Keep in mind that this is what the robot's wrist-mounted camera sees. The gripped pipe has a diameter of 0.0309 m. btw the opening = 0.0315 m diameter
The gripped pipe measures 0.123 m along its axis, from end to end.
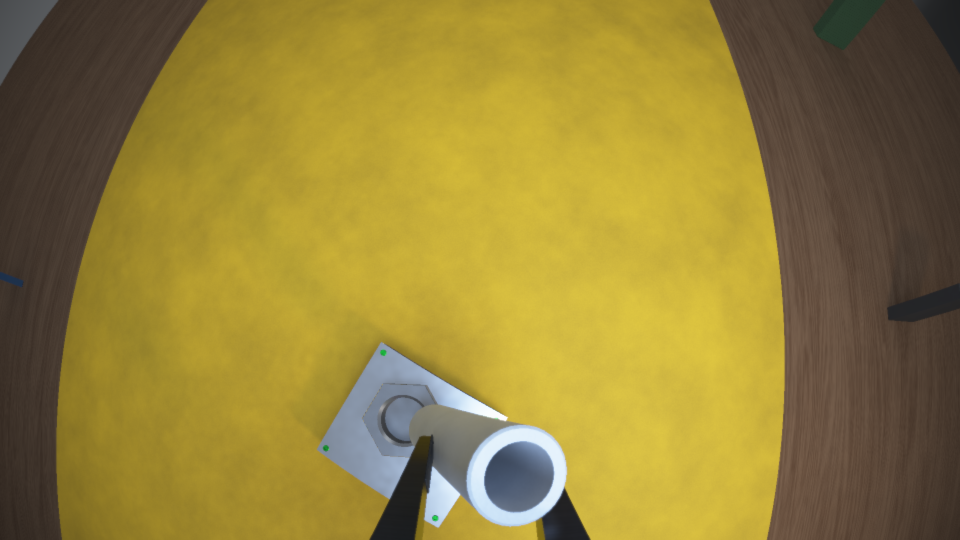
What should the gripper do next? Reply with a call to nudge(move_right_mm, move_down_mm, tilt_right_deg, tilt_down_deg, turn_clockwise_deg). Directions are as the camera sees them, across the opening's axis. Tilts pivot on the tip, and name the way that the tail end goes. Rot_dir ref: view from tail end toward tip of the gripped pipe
nudge(-25.5, -1.5, -17, 0, 0)
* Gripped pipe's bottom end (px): (435, 430)
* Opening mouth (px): (403, 421)
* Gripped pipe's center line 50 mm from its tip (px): (457, 443)
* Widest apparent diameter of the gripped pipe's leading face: 53 px
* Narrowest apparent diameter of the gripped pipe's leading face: 52 px
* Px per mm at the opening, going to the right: 1.5
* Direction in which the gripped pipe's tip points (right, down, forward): [-0.30, 0.27, 0.92]
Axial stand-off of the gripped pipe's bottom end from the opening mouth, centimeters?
Can't tell exactly from nearly end-on: about 3.00 to 5.80 cm. A look from the side would settle it.
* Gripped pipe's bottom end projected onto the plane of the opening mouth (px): (441, 424)
